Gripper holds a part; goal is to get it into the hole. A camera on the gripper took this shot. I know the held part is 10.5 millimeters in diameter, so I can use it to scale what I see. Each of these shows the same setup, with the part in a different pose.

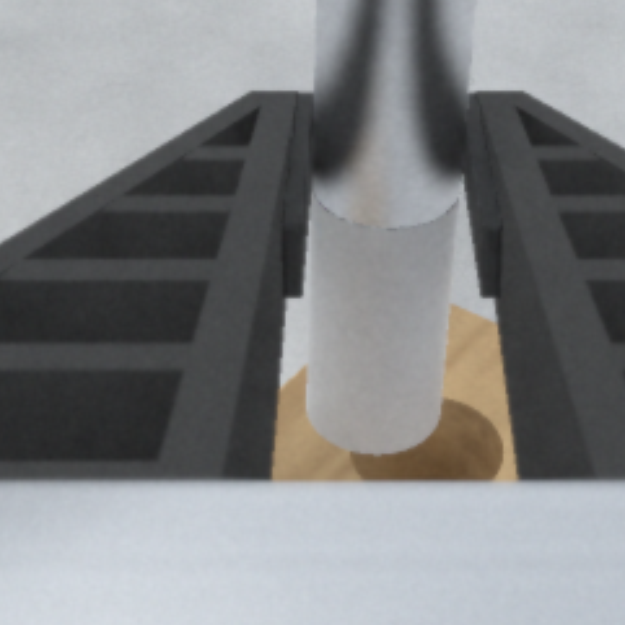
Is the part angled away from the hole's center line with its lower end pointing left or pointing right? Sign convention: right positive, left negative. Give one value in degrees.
-2
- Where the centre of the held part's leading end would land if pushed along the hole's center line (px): (372, 479)
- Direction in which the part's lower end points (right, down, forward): [-0.04, 0.82, 0.58]

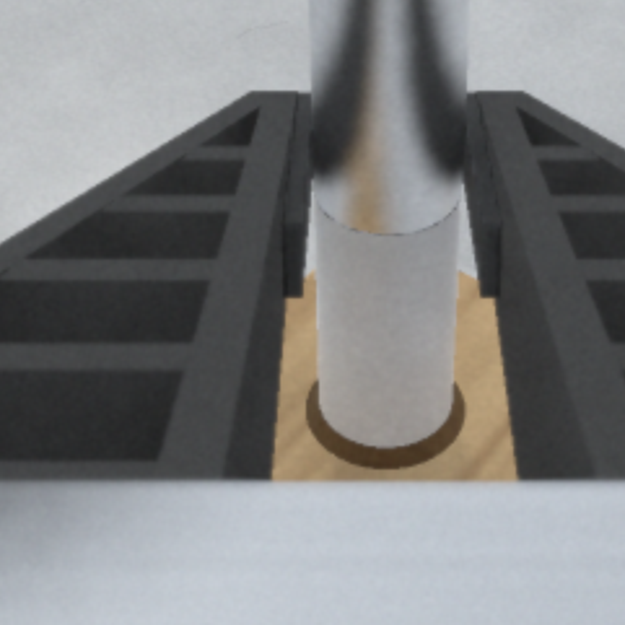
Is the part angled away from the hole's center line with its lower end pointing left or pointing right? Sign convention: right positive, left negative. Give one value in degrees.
0
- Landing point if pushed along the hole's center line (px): (385, 408)
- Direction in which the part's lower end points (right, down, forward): [0.00, 0.78, 0.62]

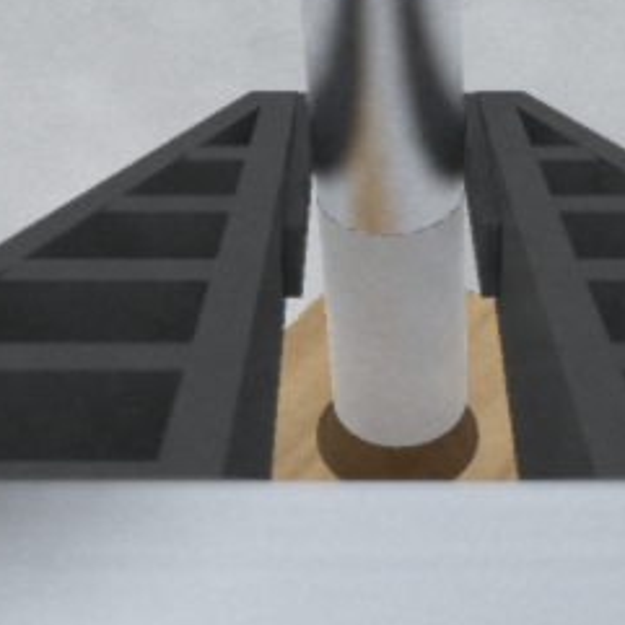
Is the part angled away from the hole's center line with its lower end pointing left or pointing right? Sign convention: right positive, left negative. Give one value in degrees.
2
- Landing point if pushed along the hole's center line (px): (400, 405)
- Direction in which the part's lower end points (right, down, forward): [0.05, 0.78, 0.62]

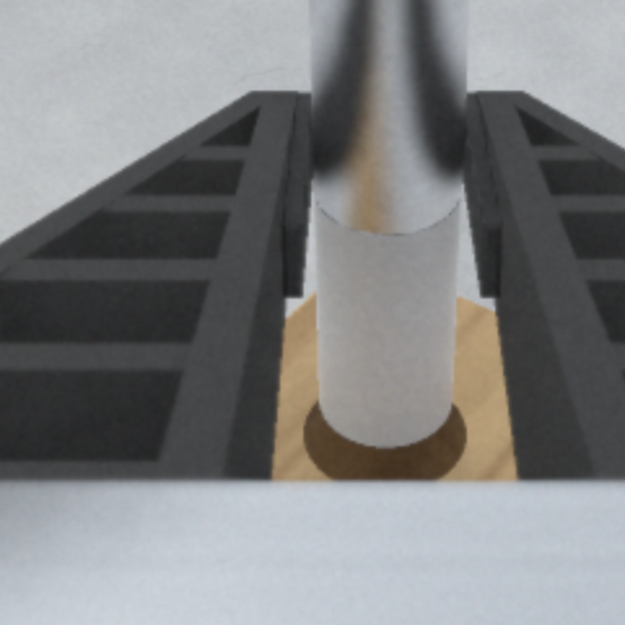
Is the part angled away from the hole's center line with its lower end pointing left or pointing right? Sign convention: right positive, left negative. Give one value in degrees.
0
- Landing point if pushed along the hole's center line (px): (385, 403)
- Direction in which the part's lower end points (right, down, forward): [0.00, 0.78, 0.62]

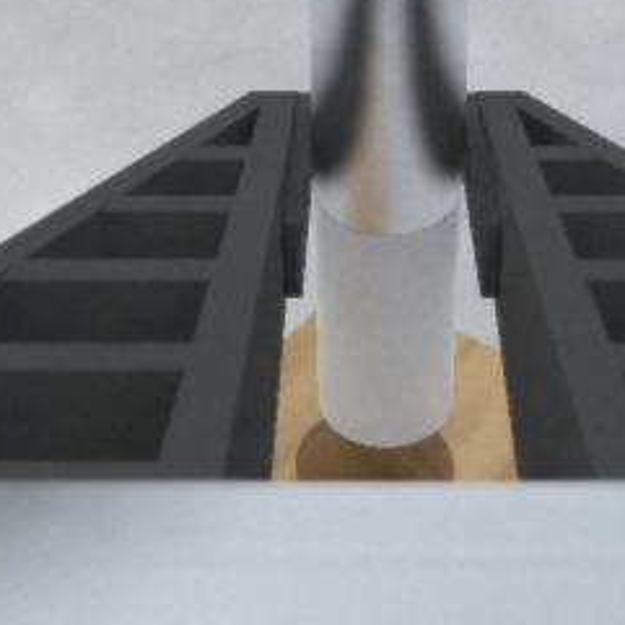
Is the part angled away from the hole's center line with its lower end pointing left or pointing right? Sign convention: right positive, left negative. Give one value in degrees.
2
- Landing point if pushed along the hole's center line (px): (382, 441)
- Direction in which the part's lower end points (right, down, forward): [0.00, 0.78, 0.62]

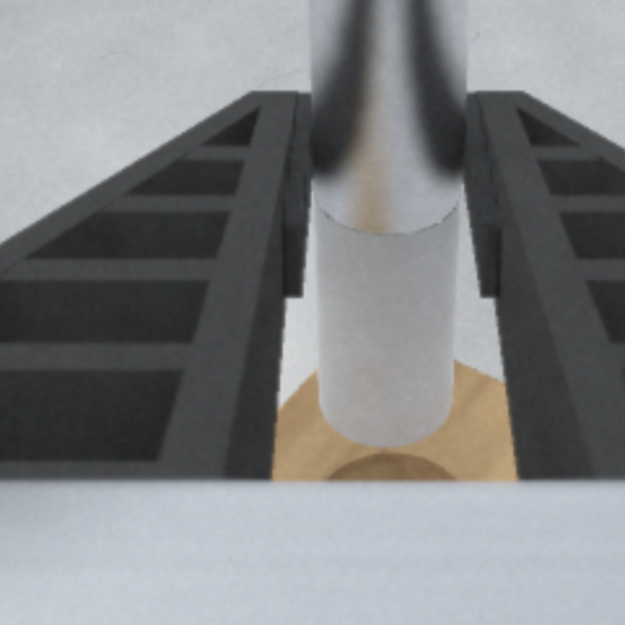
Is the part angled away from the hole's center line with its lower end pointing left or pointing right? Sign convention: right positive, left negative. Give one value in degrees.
-3
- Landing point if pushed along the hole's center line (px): (389, 465)
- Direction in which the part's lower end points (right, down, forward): [0.00, 0.78, 0.62]

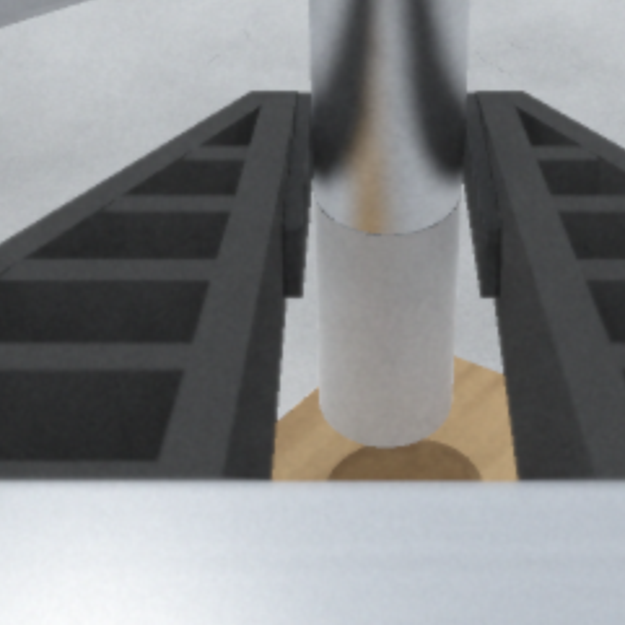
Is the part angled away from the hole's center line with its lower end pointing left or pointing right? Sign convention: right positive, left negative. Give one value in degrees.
-3
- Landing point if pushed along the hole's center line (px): (391, 471)
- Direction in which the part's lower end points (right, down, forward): [0.00, 0.78, 0.62]

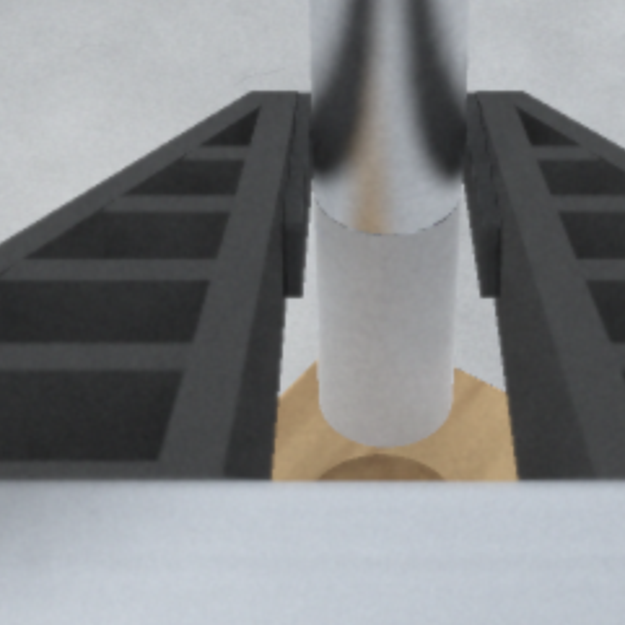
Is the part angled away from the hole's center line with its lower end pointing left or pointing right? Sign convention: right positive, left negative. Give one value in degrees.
0
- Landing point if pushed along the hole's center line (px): (384, 462)
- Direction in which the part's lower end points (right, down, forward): [0.00, 0.78, 0.62]
